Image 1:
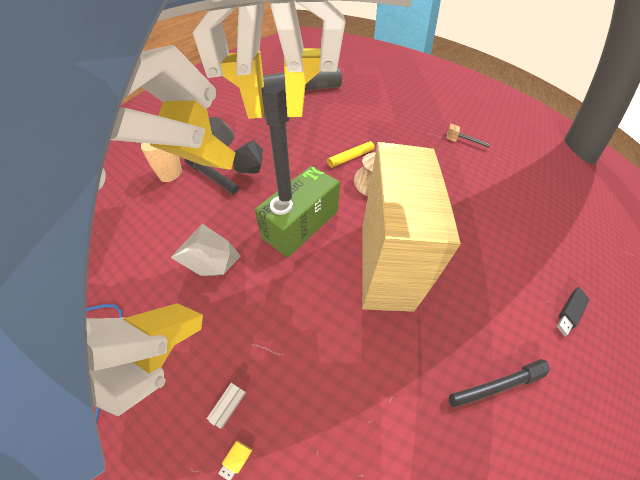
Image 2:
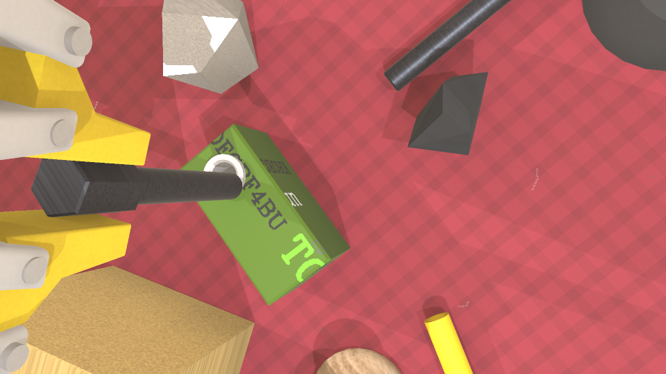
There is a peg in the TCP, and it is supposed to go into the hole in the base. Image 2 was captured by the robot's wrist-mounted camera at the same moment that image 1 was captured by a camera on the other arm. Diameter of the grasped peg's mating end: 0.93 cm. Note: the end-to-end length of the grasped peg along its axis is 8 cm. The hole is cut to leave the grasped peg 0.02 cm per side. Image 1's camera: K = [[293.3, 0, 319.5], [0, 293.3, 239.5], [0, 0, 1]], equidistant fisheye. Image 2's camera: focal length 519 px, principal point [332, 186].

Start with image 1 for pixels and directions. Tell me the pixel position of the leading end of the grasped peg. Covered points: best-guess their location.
[285, 197]
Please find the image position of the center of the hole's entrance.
[281, 204]
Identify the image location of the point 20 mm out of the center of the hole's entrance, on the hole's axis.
[278, 182]
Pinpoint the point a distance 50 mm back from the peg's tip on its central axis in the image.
[278, 135]
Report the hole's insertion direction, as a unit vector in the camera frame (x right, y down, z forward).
[-0.01, 0.59, 0.81]
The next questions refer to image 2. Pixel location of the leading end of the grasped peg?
[230, 186]
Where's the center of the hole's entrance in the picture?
[222, 175]
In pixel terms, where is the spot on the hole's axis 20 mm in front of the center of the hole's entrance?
[194, 174]
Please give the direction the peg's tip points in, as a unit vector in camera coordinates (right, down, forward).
[0.23, 0.00, 0.97]
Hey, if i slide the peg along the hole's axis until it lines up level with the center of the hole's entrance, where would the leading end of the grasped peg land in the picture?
[232, 186]
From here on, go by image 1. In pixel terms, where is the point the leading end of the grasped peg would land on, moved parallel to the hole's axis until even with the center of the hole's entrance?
[285, 199]
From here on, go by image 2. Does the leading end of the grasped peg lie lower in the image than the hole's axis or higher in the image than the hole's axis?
Lower
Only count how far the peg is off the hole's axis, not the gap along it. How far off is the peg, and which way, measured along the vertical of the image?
3.6 mm toward the bottom
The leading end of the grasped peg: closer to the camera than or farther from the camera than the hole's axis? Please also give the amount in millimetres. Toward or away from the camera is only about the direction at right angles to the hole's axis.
Closer, 3.9 mm
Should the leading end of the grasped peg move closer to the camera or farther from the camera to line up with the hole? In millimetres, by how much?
Farther, 3.9 mm
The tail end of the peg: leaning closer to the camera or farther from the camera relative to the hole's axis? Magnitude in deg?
0°
